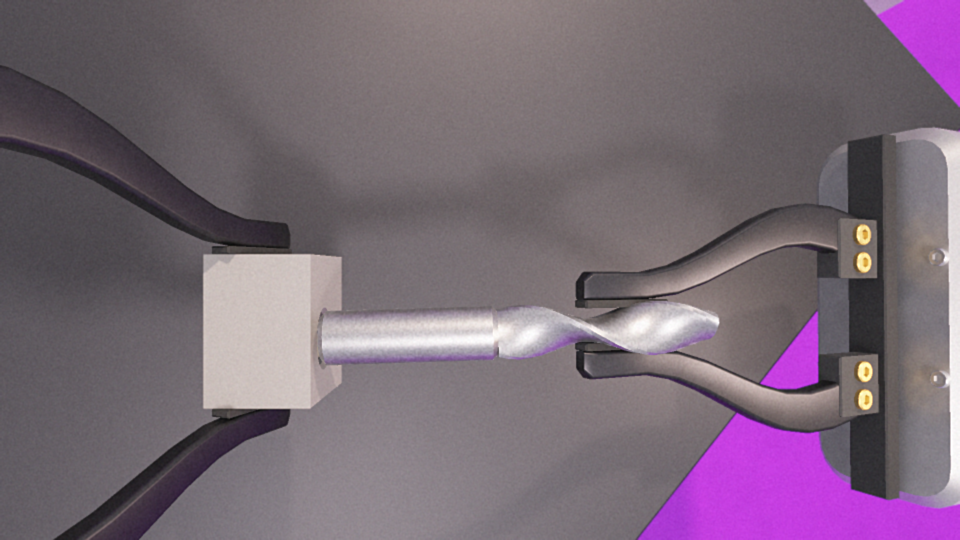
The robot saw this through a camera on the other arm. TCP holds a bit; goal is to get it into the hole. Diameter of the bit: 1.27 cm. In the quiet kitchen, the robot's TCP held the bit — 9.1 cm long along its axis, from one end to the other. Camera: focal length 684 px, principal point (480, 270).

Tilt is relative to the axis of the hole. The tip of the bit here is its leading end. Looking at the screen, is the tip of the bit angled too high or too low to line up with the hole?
Too low

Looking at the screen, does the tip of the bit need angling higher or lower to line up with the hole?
Higher

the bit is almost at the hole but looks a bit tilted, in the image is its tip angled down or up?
its tip is angled down.

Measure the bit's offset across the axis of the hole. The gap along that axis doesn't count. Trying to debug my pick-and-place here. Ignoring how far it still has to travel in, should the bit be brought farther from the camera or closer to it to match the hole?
Farther
